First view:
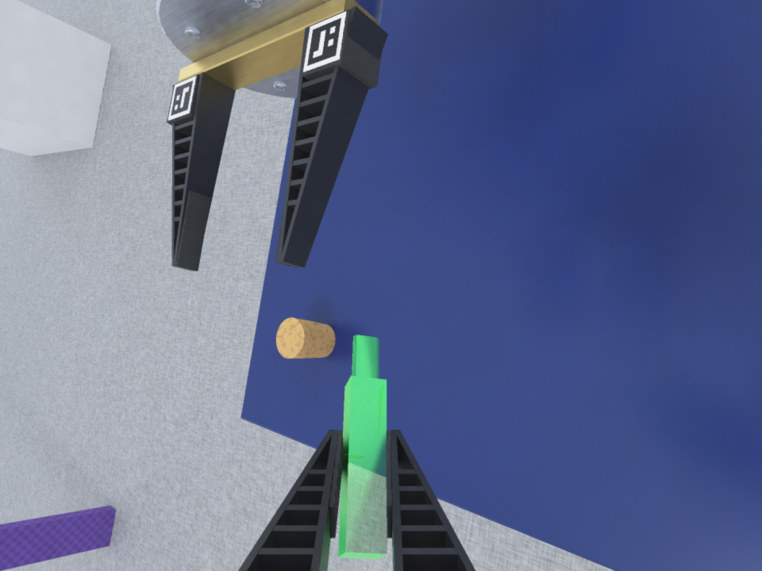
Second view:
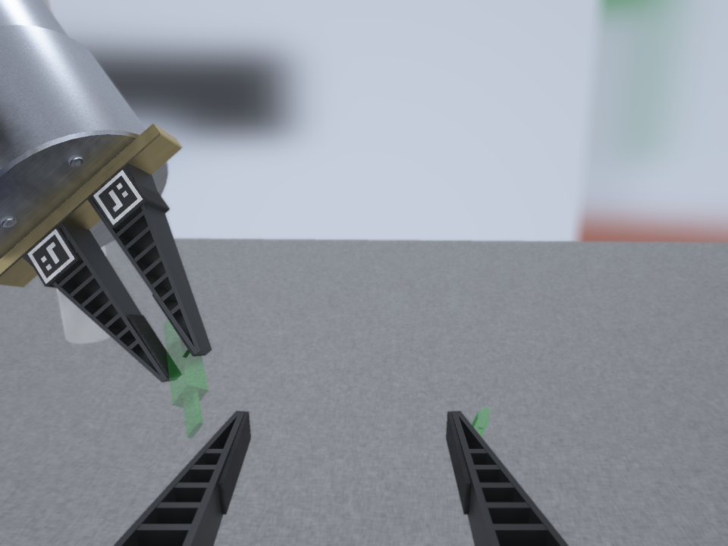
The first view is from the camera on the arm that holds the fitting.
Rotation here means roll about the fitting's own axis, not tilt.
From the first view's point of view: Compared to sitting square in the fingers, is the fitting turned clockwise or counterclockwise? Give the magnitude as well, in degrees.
Clockwise, 16°
